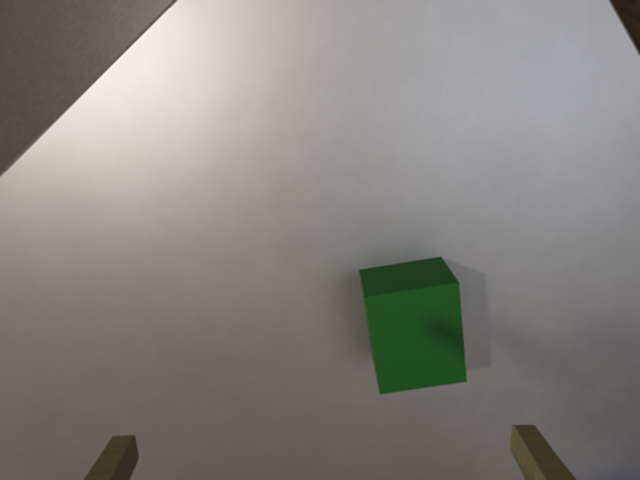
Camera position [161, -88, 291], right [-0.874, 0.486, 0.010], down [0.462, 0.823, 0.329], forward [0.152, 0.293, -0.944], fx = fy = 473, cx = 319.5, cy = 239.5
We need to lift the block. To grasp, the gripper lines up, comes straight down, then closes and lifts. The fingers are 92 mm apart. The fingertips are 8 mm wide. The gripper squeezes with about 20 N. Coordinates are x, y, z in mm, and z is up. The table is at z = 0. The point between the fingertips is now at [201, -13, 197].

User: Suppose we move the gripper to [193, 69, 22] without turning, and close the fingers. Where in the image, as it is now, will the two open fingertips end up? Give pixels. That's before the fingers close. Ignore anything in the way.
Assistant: [319, 328] and [462, 324]

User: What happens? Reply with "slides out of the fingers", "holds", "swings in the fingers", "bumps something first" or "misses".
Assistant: holds

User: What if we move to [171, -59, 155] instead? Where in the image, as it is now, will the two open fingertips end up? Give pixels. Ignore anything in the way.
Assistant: [174, 186] and [489, 178]

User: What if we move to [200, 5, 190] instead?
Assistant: [187, 468] and [528, 459]
